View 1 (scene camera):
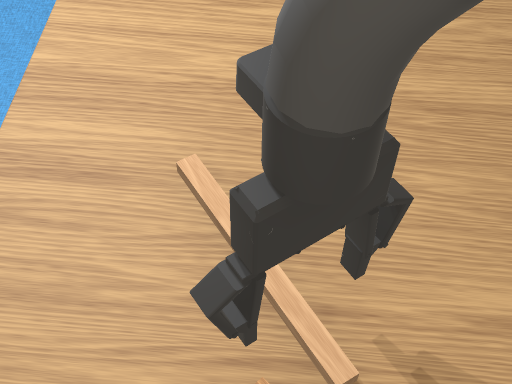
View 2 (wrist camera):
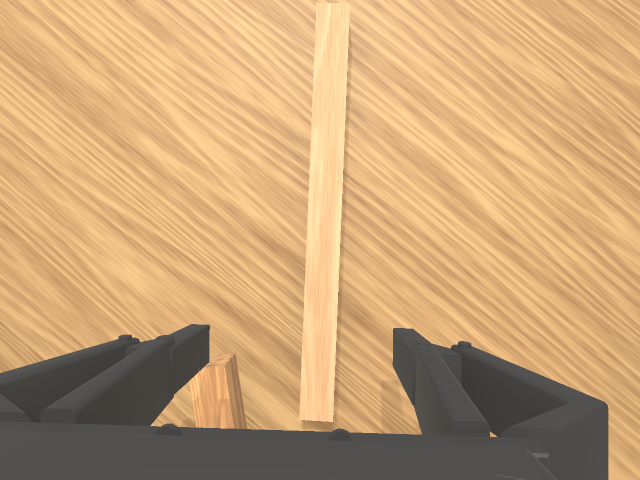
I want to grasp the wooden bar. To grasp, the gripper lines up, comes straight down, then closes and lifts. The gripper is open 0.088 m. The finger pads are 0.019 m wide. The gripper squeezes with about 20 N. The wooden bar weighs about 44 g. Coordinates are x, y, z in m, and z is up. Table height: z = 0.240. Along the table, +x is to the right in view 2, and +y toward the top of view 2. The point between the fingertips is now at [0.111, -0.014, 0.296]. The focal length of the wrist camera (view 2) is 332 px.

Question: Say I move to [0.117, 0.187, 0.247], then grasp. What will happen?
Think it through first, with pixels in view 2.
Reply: Open fingertips: [248, 5] and [387, 2]
Their height above the table: 0.007 m
Way in: clear.
The fingers overlap it by 0.007 m from their tips.
Width at the pads: 0.020 m
Once gripped, the pads press on it head-on.
Weight: about 44 g
Center of mass: [325, 211], 0.126 m horizontally from the middle of where it's gripped
The pads can hold that.
Answer: It's held firmly, and lifts cleanly.
